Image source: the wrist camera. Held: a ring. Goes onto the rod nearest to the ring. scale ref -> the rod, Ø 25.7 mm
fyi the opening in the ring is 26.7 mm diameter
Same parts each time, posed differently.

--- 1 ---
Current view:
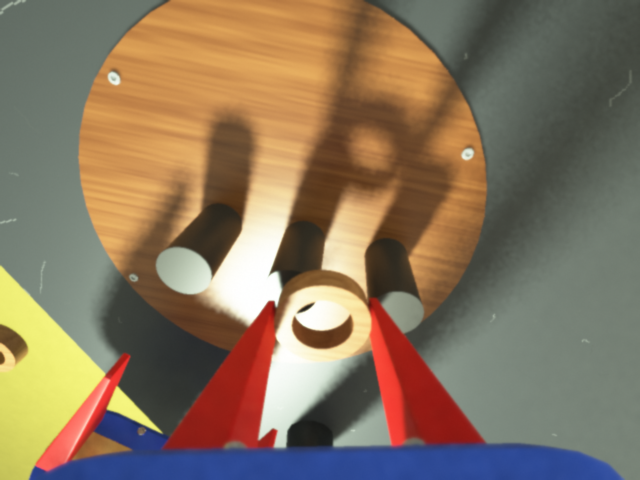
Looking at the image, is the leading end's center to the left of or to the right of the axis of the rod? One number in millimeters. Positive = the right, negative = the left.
15.5

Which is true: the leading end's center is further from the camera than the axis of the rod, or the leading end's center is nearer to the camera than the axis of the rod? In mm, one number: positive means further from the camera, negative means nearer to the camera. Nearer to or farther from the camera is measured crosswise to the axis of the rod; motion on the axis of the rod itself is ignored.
1.8
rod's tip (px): (290, 292)
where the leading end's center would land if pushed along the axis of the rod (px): (322, 301)

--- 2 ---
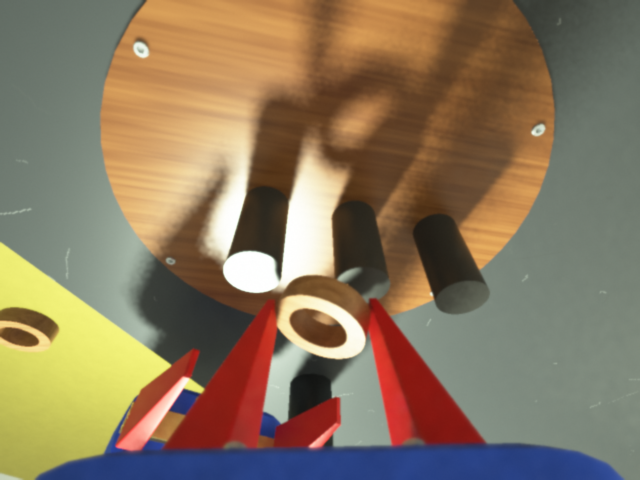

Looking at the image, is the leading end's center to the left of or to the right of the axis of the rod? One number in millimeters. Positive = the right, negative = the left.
-17.1

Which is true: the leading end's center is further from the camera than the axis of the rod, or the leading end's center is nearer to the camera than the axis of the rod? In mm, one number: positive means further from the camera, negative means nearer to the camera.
3.3
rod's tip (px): (362, 286)
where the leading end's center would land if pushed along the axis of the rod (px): (326, 293)
